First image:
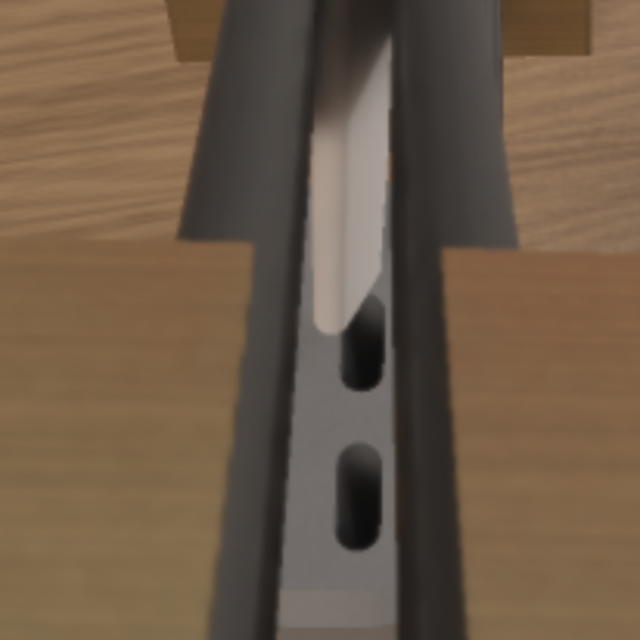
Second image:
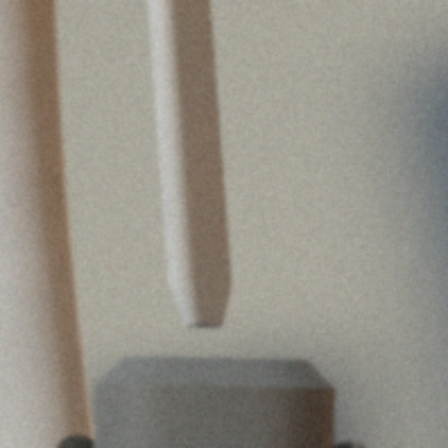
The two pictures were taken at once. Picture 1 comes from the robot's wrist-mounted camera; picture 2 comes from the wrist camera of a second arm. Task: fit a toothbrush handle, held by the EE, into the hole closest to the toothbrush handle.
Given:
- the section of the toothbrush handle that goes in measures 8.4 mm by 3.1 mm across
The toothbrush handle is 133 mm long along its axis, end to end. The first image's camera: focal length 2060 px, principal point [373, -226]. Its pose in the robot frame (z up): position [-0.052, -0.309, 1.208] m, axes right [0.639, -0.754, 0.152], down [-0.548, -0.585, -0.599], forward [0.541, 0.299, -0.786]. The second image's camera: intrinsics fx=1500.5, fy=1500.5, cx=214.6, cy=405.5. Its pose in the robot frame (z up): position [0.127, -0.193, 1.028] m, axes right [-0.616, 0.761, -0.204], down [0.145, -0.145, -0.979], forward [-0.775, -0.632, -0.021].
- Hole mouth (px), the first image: [362, 341]
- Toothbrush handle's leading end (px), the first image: [346, 307]
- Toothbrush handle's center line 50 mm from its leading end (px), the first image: [353, 71]
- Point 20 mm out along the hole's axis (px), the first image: [343, 249]
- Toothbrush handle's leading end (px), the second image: [203, 326]
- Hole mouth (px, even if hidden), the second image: [190, 359]
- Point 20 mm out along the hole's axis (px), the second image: [195, 142]
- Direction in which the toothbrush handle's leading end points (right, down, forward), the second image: [0.07, 1.00, -0.05]
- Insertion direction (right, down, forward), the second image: [-0.02, 1.00, 0.02]
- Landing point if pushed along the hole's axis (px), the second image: [203, 359]
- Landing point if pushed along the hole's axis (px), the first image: [349, 320]

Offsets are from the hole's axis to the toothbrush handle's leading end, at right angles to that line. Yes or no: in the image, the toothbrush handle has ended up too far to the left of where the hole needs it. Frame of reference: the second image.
No

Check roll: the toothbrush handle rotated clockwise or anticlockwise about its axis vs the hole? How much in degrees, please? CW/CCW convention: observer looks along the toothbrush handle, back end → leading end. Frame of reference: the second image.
Clockwise, 30°

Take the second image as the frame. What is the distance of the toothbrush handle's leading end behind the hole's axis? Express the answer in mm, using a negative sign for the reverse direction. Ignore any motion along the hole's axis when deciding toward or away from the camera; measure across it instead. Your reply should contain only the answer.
-2

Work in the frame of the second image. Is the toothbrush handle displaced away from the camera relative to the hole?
No

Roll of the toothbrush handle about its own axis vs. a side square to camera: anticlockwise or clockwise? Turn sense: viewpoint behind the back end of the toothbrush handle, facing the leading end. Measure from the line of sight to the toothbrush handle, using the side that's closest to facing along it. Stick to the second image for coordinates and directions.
Clockwise

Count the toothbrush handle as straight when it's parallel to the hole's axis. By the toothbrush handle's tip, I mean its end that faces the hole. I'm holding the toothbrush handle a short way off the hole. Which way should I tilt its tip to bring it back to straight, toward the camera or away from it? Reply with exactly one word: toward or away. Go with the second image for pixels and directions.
away

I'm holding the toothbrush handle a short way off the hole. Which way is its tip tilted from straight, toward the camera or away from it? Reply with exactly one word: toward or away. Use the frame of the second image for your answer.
toward

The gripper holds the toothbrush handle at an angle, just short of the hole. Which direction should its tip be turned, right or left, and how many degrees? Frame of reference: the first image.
Right, 5 degrees

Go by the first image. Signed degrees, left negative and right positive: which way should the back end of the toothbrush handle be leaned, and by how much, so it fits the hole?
-5°
